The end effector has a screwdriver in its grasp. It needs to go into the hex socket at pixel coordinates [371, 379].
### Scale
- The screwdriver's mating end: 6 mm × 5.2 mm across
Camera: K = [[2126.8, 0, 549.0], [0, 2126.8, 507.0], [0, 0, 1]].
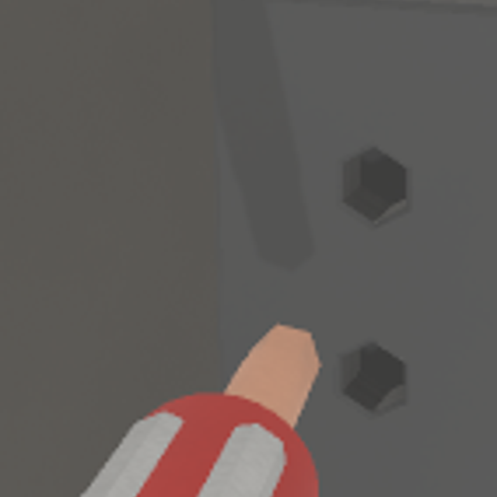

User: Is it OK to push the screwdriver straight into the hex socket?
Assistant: Not yet. Tilt the screwdriver's rear end 10.1° left and 4.2° down in the image, pivoting on its tip. Turn it 17.2° clockwise, as seen from its rear end. Shift the screwdriver 4 mm right and 6 mm down in the image. Then slide it straight in.
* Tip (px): (286, 355)
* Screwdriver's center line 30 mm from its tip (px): (239, 447)
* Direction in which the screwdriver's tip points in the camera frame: [0.00, -0.29, 0.96]
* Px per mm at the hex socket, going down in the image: 10.3
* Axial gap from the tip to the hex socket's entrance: 12 mm
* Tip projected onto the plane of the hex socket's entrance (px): (324, 318)
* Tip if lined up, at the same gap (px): (337, 420)
